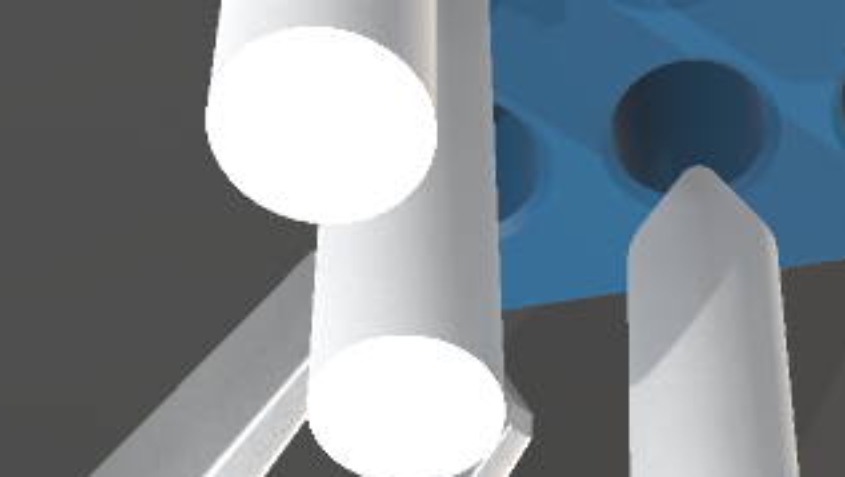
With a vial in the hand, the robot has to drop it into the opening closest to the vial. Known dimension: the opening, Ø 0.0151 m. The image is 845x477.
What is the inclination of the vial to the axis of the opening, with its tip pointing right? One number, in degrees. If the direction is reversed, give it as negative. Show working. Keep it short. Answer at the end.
Tip at [698, 180]
30 mm back along its center line: [709, 399]
If it were straight, that would be at [733, 398]
The difference has a component of 23.3 px left
At about 12.38 px/mm, that's 23.3 / 12.38 = 1.9 mm
Its tail end leans asin(1.9 / 30) = 4° that way, so its tip points right
Answer: 4
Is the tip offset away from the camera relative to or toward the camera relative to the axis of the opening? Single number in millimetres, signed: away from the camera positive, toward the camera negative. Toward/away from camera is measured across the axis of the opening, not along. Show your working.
Tip at [698, 180], opening at [690, 136]
Gap along the axis ≈ 8.6 mm
Pushed straight in, it lands at [689, 127]
Its miss has a component of 9.7 px toward the camera
Scale that way ≈ 9.04 px/mm
Offset = 9.7 / 9.04 = 1.1 mm
Answer: -1.1
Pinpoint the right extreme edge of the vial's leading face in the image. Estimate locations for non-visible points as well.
[716, 178]
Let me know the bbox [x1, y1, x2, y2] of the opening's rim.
[611, 66, 769, 202]
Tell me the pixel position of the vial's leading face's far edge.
[700, 195]
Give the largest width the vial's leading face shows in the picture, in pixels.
36 px
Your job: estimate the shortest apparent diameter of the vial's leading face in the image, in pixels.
30 px
